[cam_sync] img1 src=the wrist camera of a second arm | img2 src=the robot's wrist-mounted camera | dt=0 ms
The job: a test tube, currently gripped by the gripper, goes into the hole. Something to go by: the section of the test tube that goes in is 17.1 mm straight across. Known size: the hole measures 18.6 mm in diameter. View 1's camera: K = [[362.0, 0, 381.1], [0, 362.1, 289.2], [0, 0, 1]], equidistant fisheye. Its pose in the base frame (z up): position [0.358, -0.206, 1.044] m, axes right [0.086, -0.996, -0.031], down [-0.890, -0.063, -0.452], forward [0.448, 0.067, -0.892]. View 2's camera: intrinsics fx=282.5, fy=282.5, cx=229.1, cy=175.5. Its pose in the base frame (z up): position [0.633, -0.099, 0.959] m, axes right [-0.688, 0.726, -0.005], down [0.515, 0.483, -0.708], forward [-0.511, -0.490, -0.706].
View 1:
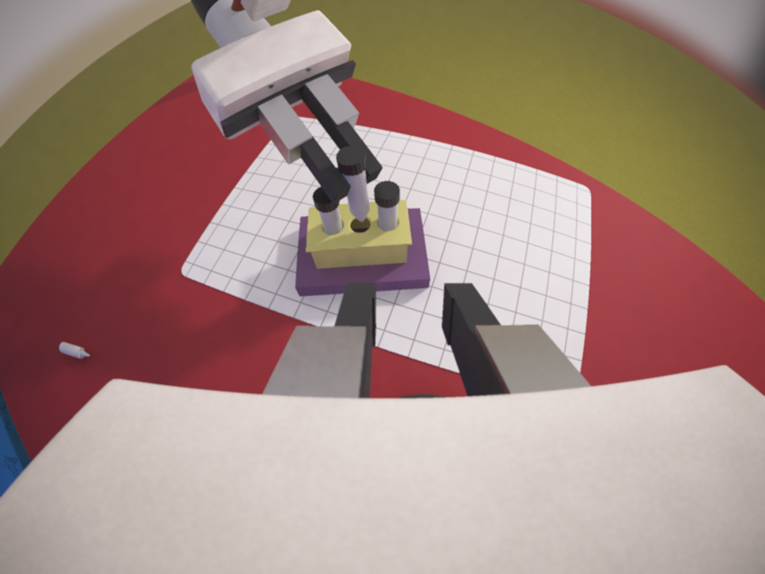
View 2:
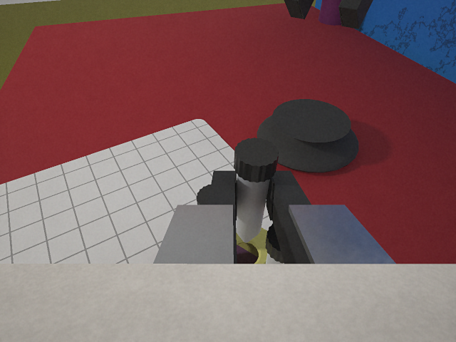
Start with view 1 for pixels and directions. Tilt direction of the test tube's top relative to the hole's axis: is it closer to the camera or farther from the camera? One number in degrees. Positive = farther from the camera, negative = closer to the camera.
-1
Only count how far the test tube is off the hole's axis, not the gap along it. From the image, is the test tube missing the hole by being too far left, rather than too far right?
No
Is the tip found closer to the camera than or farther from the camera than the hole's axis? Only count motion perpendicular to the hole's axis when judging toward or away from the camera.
Closer
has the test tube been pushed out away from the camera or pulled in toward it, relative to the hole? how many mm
pulled in toward the camera, 3.5 mm
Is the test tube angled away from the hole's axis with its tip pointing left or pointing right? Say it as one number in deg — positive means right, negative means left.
1
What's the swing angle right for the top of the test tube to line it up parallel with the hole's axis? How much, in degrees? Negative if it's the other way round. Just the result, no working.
1
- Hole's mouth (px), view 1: (360, 224)
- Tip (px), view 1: (361, 219)
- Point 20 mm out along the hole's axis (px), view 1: (358, 210)
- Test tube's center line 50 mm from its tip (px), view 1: (355, 181)
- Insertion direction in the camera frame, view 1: [0.03, 0.45, 0.89]
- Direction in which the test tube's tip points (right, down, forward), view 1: [0.05, 0.43, 0.90]
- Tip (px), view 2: (245, 239)
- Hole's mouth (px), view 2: (245, 253)
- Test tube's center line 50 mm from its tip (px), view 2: (252, 190)
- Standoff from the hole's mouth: 10.4 mm
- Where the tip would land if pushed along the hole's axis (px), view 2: (245, 248)
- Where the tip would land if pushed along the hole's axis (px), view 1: (362, 226)
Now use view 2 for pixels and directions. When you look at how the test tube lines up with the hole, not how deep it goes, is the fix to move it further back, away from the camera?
No
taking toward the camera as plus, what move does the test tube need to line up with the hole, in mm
+4.0 mm
